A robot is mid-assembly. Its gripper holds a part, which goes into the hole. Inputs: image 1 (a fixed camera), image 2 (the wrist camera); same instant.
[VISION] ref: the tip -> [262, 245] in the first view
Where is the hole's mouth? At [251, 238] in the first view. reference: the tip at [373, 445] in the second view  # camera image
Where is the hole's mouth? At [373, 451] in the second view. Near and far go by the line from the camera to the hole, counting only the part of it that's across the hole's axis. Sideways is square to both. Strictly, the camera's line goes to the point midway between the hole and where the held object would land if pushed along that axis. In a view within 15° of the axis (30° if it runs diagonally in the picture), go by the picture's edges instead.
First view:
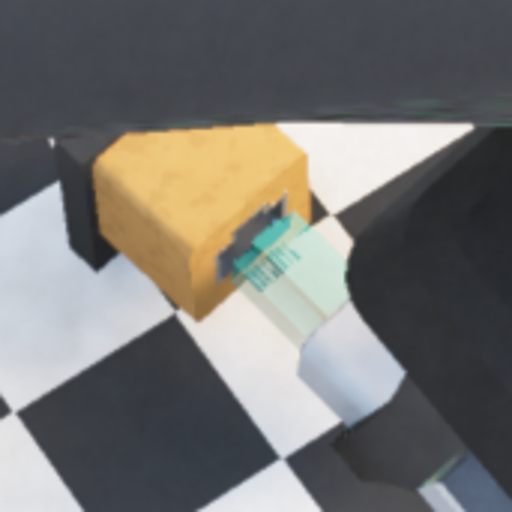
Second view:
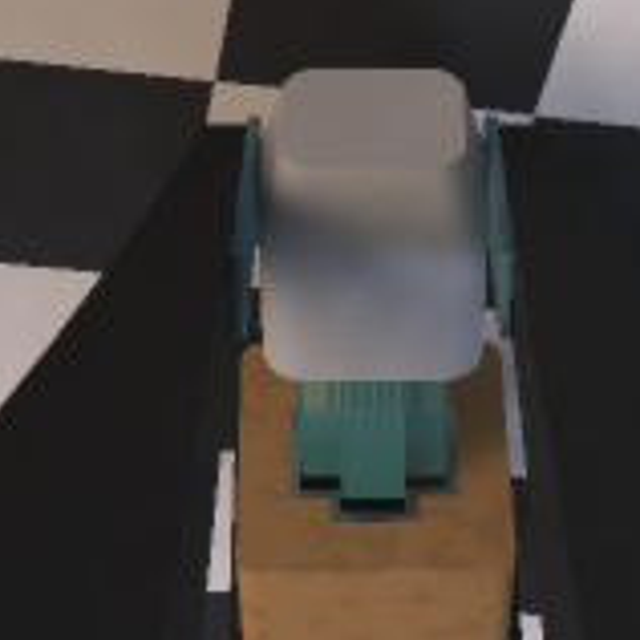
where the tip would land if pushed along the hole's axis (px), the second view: [373, 459]
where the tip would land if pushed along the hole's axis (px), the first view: [251, 236]
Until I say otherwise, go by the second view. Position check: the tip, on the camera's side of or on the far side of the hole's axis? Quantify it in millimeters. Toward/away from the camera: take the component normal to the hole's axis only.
camera's side, 1 mm
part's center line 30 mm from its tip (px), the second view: [372, 178]
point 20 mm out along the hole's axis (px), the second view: [373, 304]
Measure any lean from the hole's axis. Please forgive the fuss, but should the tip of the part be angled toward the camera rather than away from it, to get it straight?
No
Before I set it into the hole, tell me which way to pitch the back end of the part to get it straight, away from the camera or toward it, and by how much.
Toward the camera by 6°
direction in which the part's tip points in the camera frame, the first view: [-0.69, -0.63, 0.35]
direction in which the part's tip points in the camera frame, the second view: [0.00, 0.80, 0.60]
